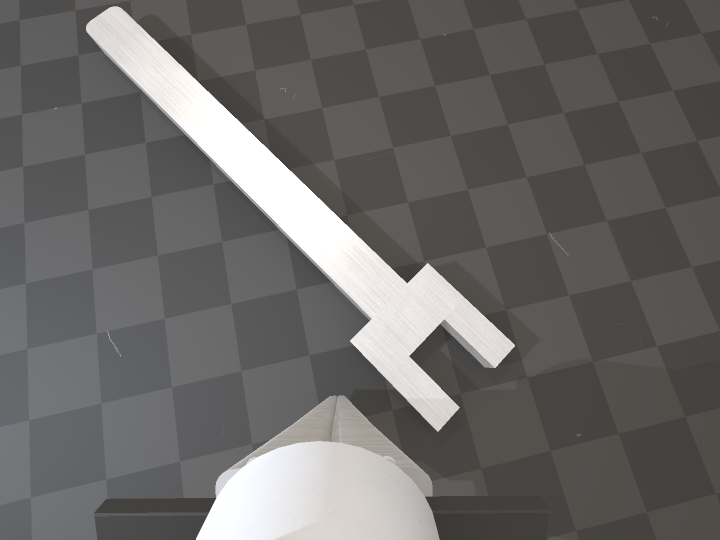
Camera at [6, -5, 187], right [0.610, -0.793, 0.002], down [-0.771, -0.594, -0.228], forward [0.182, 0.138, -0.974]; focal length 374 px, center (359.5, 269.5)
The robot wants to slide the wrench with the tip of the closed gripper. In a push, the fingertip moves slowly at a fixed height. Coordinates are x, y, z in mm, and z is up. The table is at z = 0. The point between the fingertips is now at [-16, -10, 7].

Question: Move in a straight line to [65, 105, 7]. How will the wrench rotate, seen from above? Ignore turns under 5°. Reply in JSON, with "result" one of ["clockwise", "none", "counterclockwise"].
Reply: {"result": "none"}

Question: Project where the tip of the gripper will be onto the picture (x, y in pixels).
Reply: [264, 140]

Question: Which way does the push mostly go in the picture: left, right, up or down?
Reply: up
